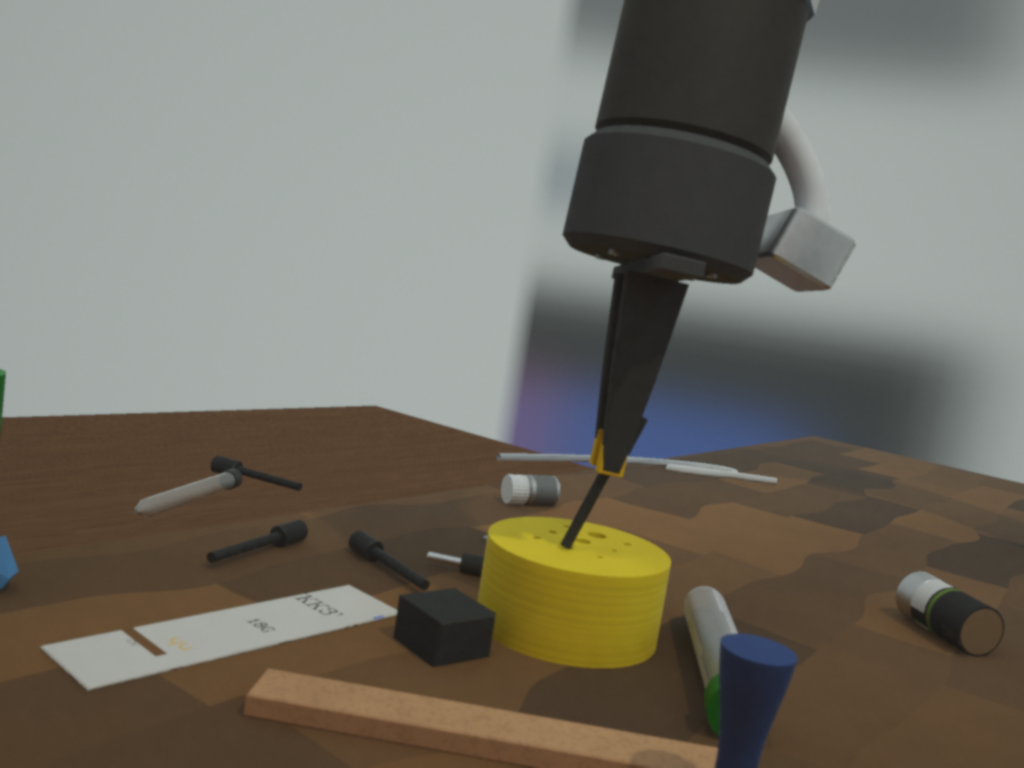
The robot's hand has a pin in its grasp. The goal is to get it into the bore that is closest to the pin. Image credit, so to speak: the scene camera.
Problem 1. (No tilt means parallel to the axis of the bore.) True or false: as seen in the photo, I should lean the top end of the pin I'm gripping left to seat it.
True
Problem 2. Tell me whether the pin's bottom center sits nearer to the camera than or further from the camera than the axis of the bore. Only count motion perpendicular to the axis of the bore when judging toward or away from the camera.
nearer
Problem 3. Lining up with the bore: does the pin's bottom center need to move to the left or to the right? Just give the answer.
right
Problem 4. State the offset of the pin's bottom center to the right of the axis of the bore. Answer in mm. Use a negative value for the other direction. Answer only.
-1.1
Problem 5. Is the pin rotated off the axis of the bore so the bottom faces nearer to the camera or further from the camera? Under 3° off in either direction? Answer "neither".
nearer
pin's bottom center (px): [565, 546]
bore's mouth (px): [567, 547]
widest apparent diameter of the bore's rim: 12 px
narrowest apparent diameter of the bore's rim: 3 px
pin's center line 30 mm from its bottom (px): [598, 485]
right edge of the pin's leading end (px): [570, 549]
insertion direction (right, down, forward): [-0.15, 0.98, 0.12]
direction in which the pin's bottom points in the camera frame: [-0.47, 0.88, 0.04]
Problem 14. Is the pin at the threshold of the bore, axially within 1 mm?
yes
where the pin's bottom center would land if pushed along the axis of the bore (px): [564, 548]
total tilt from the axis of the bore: 20°
